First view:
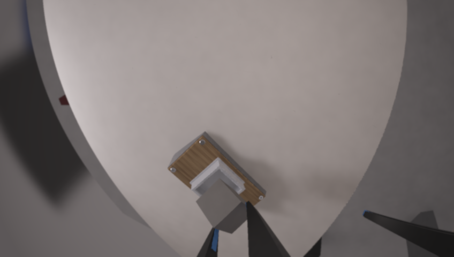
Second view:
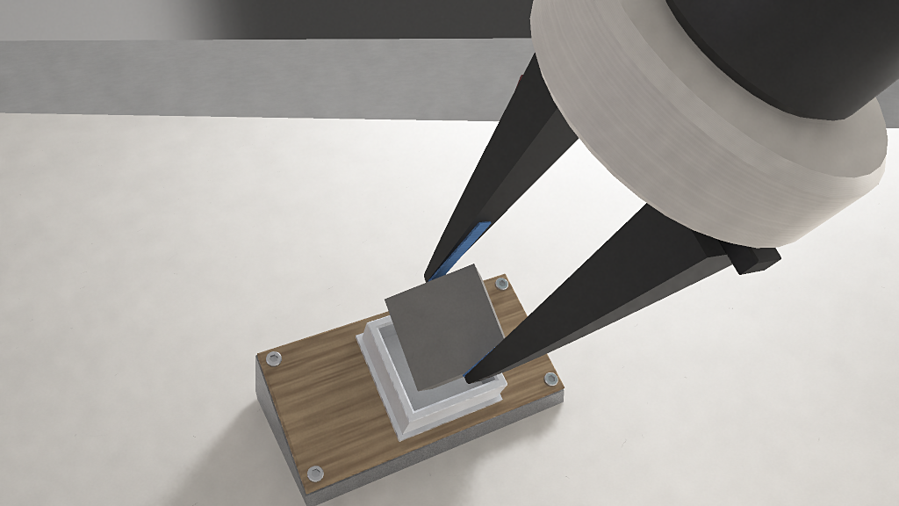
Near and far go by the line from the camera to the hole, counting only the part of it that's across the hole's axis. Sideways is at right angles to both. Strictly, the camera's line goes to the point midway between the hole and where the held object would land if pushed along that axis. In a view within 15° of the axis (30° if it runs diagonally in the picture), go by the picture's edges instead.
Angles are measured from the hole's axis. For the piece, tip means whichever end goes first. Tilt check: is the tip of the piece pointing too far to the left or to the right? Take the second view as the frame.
right

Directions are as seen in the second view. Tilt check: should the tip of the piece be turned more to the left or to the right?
left

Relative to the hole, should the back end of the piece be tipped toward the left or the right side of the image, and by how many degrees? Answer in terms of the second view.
Toward the right side, 7 degrees

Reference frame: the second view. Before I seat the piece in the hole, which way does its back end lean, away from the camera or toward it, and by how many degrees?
Toward the camera, by 28 degrees.

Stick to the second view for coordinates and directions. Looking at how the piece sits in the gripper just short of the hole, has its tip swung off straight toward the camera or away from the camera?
Its tip has swung 28° away from the camera.

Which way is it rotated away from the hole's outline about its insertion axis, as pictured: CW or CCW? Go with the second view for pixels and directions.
CW

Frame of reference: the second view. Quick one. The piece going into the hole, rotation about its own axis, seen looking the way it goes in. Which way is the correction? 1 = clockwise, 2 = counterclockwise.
2

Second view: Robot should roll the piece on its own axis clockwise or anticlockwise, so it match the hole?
anticlockwise

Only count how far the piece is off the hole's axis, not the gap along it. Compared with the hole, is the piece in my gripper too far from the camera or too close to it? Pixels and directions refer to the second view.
It's too far from the camera.

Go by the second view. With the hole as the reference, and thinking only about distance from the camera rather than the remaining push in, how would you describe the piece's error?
Further from the camera than the target

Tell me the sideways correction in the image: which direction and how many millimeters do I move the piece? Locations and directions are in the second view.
Left, 2.8 mm

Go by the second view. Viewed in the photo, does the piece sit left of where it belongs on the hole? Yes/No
No

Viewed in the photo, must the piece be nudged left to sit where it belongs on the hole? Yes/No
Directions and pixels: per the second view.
Yes
